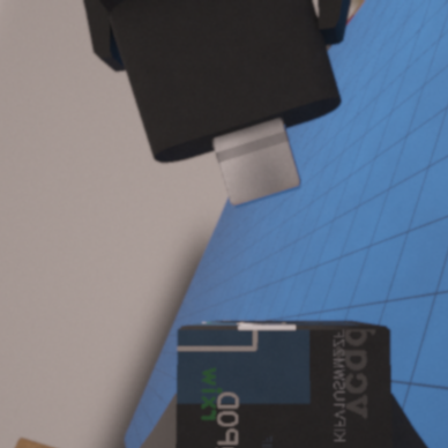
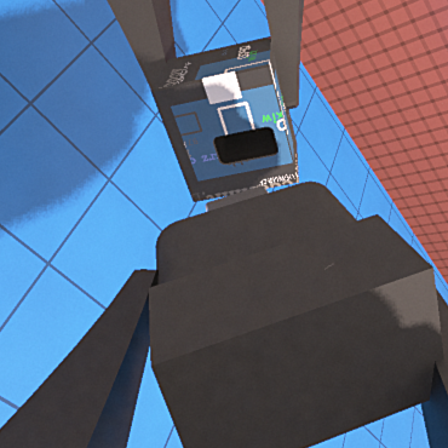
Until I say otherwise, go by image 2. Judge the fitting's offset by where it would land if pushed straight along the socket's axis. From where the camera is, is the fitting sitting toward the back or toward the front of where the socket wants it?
back
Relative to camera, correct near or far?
Near
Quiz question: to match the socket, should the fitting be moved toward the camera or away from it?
Toward it
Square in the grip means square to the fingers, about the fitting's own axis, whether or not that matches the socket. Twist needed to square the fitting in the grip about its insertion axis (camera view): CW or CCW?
CW
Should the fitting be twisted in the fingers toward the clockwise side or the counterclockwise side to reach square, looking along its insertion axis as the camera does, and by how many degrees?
the clockwise side, 13 degrees
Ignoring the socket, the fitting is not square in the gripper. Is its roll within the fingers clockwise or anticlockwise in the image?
Anticlockwise
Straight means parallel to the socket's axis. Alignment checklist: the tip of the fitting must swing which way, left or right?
right
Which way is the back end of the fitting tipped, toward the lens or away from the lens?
Toward the lens
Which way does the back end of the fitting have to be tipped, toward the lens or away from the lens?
Away from the lens
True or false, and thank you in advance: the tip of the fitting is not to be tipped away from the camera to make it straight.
True
